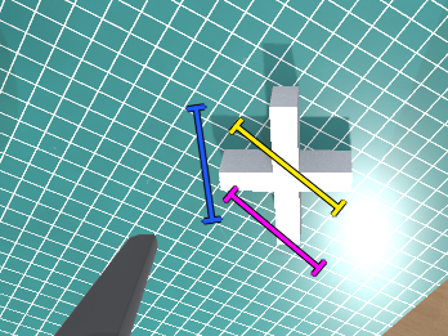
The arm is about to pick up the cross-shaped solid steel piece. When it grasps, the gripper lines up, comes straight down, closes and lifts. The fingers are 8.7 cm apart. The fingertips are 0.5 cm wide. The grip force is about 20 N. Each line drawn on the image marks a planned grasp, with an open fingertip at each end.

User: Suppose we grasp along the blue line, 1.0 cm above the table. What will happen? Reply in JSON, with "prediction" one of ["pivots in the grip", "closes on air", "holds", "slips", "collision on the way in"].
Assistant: {"prediction": "closes on air"}
